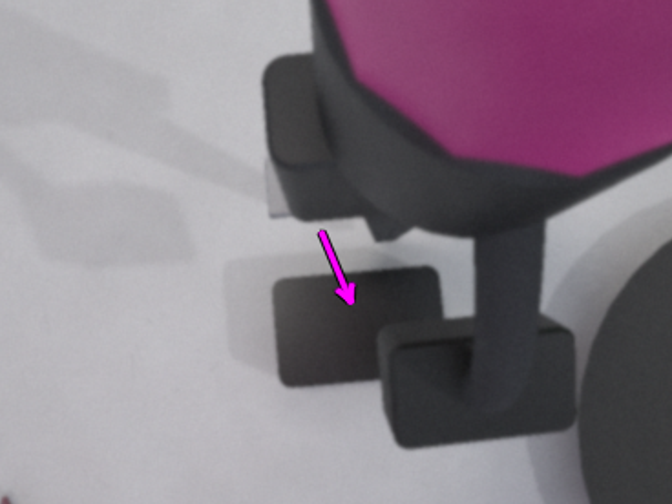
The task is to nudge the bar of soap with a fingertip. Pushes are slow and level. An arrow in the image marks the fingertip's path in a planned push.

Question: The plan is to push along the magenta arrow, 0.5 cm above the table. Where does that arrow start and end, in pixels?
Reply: From [322, 233] to [350, 301]

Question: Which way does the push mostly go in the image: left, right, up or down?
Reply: down

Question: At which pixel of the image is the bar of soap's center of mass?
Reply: [358, 326]

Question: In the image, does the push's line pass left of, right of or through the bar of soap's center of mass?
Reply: Through it

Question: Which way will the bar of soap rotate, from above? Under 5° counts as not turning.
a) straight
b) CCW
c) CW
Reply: a
